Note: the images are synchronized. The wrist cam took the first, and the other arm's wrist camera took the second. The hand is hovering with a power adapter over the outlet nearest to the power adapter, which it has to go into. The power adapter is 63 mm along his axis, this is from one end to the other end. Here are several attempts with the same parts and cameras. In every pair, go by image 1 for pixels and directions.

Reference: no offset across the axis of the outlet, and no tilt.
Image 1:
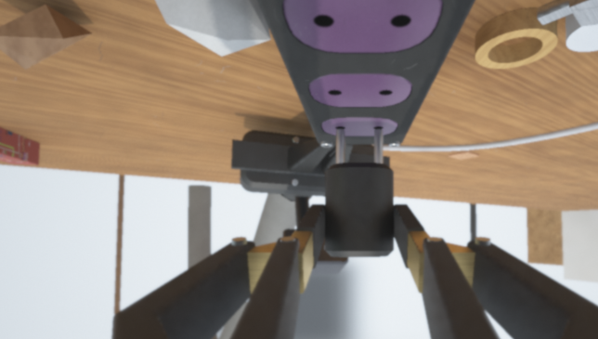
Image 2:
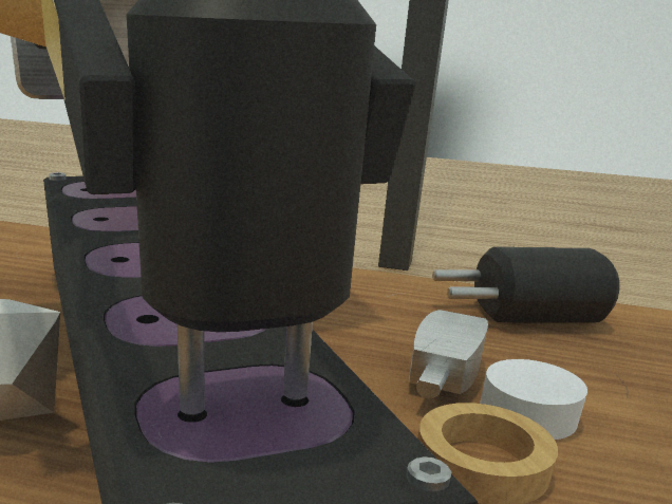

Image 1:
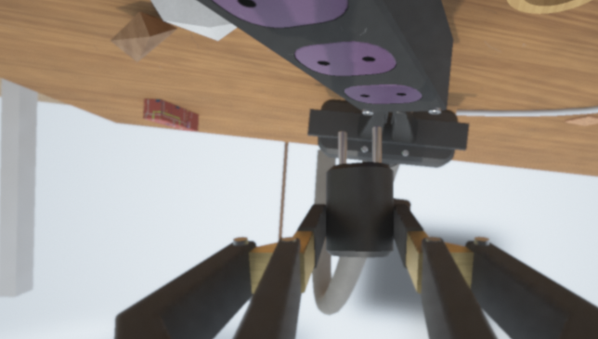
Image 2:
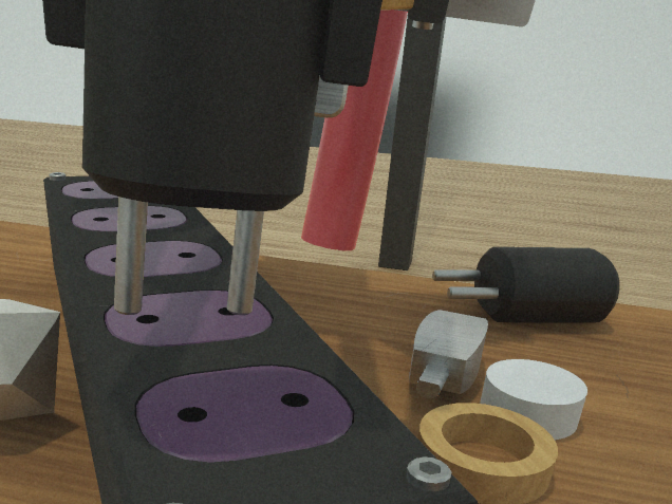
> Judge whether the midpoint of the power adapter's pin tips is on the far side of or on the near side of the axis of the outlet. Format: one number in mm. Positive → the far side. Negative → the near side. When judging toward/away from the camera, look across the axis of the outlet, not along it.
+0.2

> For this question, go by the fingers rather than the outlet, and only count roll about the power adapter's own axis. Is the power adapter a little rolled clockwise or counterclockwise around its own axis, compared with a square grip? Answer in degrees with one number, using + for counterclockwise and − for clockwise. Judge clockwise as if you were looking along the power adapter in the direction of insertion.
+26

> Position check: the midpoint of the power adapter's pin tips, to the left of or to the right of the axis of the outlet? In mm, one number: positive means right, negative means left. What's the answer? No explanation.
-10.2

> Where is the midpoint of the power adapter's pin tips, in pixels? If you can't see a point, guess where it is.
(359, 129)

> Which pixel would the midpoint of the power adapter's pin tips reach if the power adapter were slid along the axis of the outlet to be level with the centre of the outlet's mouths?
(362, 93)
